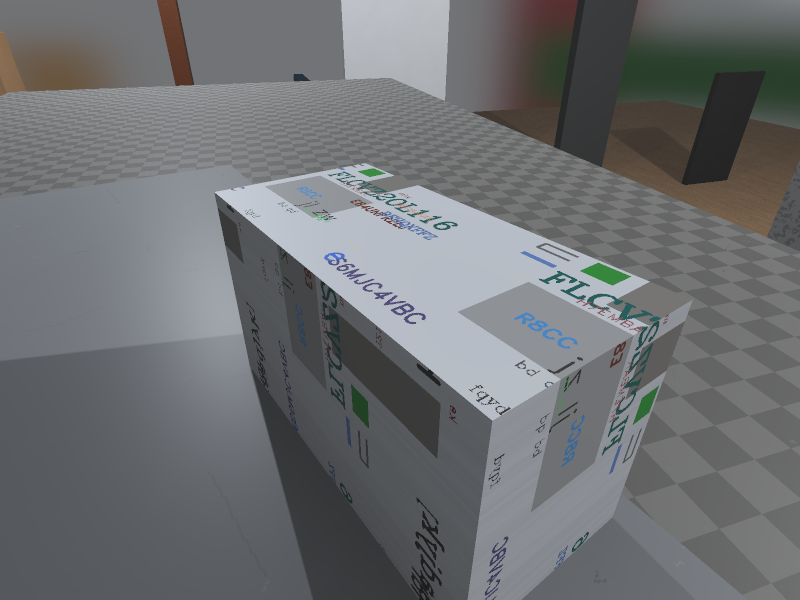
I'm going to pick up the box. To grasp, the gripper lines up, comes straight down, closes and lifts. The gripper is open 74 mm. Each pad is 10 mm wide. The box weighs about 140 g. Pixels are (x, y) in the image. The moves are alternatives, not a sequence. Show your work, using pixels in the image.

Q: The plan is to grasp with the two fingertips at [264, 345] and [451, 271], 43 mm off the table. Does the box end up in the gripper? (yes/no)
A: Way in: clear.
The fingers overlap it by 31 mm from their tips.
Width at the pads: 59 mm
Once gripped, the pads press on it head-on.
Weight: about 140 g
Center of mass: [399, 343], 17 mm horizontally from the middle of where it's gripped
The pads can hold that.
Answer: yes

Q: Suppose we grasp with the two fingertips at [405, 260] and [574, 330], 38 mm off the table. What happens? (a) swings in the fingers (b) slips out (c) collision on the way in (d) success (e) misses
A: Way in: a finger hits the box at [389, 173].
Answer: c

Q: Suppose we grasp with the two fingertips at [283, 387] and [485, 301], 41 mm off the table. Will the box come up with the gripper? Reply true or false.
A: Way in: clear.
The fingers overlap it by 33 mm from their tips.
Width at the pads: 59 mm
Once gripped, the pads press on it head-on.
Weight: about 140 g
Center of mass: [399, 343], 2 mm horizontally from the middle of where it's gripped
The pads can hold that.
Answer: true

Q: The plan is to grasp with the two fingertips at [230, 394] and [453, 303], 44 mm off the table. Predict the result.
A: Way in: a finger hits the box at [477, 216].
Answer: A finger hits the box on the way in.

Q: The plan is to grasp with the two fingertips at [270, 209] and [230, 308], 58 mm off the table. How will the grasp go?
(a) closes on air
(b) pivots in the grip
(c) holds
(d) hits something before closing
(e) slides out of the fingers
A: Way in: clear.
The fingers overlap it by 16 mm from their tips.
They meet a corner or a slope.
That's too steep for friction to hold.
Answer: e

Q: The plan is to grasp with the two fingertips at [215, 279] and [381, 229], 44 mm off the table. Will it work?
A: Way in: clear.
The fingers overlap it by 30 mm from their tips.
Width at the pads: 59 mm
Once gripped, the pads press on it head-on.
Weight: about 140 g
Center of mass: [399, 343], 64 mm horizontally from the middle of where it's gripped
The pads can hold that.
Answer: Yes.

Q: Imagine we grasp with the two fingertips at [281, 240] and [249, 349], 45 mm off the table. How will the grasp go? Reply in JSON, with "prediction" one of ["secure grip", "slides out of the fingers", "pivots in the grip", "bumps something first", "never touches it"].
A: Way in: clear.
The fingers overlap it by 29 mm from their tips.
They meet a corner or a slope.
That's too steep for friction to hold.
Answer: {"prediction": "slides out of the fingers"}

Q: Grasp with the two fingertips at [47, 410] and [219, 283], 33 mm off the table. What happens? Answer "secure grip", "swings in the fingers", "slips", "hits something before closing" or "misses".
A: Way in: clear.
Between the pads: nothing. They close 7 mm to the side of it.
Answer: misses
